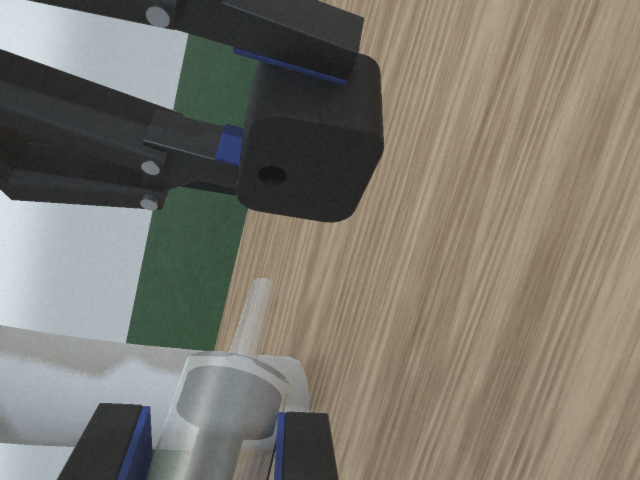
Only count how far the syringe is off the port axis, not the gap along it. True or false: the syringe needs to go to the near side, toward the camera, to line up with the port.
True

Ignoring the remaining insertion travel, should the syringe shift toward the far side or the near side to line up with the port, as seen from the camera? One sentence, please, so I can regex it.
It should shift toward the near side.

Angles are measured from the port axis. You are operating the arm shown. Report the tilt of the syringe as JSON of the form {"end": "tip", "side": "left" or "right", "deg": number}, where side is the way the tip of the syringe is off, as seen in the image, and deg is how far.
{"end": "tip", "side": "right", "deg": 9.7}

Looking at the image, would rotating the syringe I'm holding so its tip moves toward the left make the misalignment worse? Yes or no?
No

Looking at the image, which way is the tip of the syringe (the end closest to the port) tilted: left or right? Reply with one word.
right
